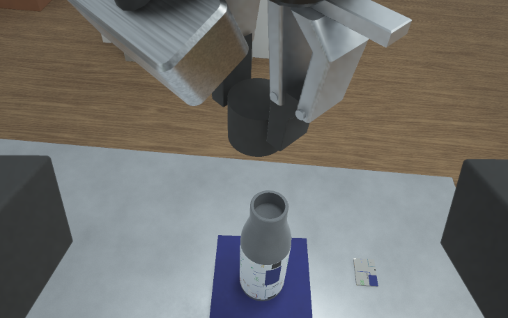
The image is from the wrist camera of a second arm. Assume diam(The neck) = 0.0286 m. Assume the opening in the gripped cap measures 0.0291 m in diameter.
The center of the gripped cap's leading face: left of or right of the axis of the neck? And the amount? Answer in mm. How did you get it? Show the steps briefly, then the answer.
Lower end at (257, 135), neck at (269, 205)
Gap along the axis ≈ 84.5 mm
Pushed straight on, it lands at (252, 219)
Its miss has a component of 15.8 px left
Scale that way ≈ 1.38 px/mm
Offset = 15.8 / 1.38 = 11.4 mm
Final answer: Left, 11.4 mm

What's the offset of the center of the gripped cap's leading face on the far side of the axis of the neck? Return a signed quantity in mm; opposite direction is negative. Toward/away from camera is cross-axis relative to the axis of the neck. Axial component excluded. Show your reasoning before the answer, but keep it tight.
Lower end at (257, 135), neck at (269, 205)
Gap along the axis ≈ 84.5 mm
Pushed straight on, it lands at (252, 219)
Its miss has a component of 15.3 px towards the camera
Scale that way ≈ 1.16 px/mm
Offset = 15.3 / 1.16 = 13.2 mm
Final answer: -13.2

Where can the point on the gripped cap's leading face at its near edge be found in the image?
(254, 157)

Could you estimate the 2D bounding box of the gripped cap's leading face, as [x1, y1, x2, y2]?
[227, 115, 285, 157]

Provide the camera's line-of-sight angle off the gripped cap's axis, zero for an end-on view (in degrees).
44 degrees

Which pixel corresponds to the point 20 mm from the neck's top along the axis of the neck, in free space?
(271, 188)

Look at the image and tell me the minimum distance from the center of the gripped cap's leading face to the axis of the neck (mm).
17.5 mm
